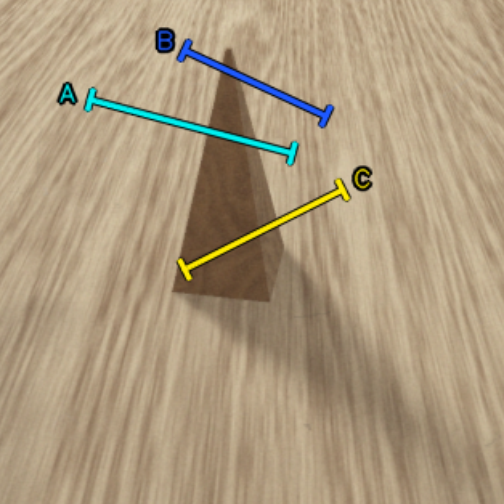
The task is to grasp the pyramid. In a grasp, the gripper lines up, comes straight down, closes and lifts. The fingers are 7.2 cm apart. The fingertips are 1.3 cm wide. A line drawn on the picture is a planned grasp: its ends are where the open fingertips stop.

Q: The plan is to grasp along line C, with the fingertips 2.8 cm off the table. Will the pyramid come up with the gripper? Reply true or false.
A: false
